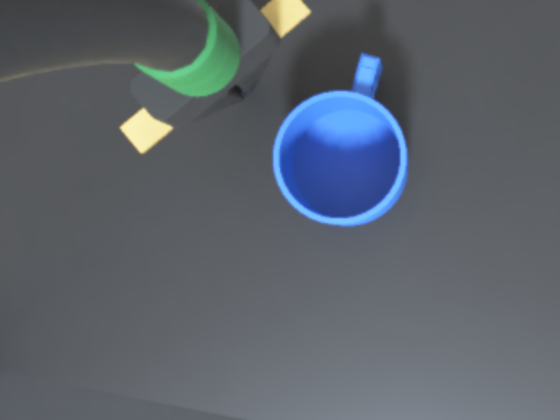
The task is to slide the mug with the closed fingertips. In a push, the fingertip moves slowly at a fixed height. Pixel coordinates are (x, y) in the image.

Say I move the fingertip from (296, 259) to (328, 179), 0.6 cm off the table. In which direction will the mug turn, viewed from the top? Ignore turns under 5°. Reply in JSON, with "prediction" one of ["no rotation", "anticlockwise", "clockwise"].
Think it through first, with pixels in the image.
In the image, it goes mostly up.
The center of mass is at (347, 153). Projected to the push's height, it's at (350, 156).
The push's line passes left of the center of mass.
Pushing up, left of the center of mass, turns it clockwise.
Answer: {"prediction": "clockwise"}
